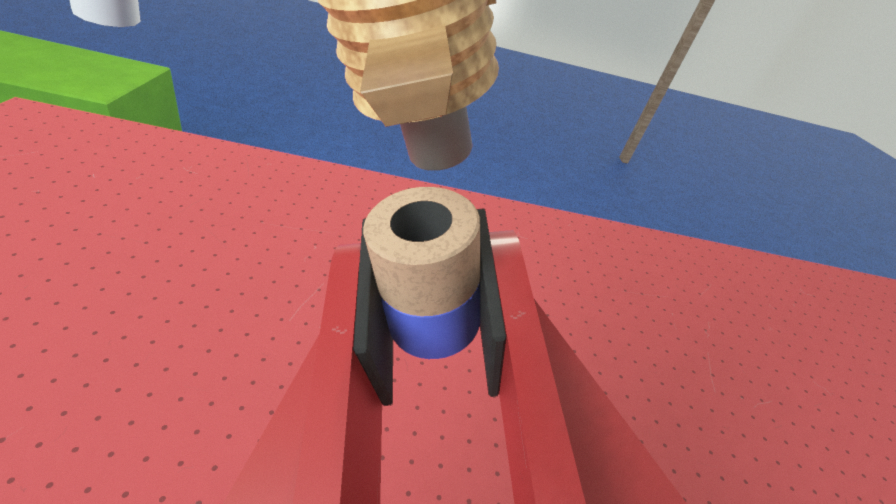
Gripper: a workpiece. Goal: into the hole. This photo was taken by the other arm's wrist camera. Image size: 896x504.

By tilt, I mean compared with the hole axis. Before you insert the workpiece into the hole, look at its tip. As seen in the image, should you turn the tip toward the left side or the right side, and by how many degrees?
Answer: The left side, 7 degrees

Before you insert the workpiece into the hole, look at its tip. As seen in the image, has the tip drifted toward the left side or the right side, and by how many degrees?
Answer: The right side, 7 degrees

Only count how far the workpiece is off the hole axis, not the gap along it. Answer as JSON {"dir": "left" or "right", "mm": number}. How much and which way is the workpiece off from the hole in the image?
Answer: {"dir": "right", "mm": 3.8}

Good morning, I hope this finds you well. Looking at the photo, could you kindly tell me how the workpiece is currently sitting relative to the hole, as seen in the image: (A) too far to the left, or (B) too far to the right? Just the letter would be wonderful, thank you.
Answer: B

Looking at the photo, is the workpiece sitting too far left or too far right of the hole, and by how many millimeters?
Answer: Too far right, 3.8 mm

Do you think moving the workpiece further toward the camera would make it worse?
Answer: No

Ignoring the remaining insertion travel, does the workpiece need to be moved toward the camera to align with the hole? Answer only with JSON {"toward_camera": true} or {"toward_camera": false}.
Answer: {"toward_camera": true}

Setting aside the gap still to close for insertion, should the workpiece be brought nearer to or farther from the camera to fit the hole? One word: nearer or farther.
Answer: nearer
